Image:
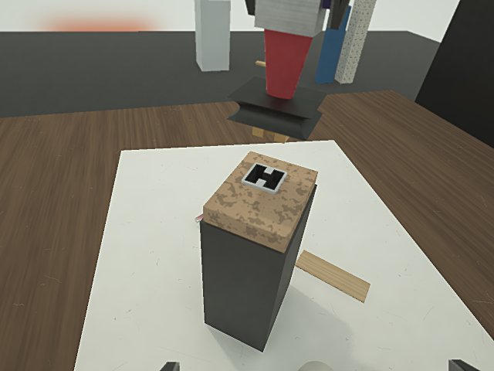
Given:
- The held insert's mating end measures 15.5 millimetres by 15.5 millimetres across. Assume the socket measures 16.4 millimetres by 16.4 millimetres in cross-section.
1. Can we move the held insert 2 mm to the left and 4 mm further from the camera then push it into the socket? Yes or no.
Yes. It's already straight, so go ahead.

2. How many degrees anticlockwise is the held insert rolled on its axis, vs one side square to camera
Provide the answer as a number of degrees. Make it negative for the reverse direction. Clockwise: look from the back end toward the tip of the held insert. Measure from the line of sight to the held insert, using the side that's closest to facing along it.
-16
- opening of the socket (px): (265, 176)
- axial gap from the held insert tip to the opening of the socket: 29 mm
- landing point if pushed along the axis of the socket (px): (267, 181)
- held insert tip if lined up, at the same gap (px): (271, 127)
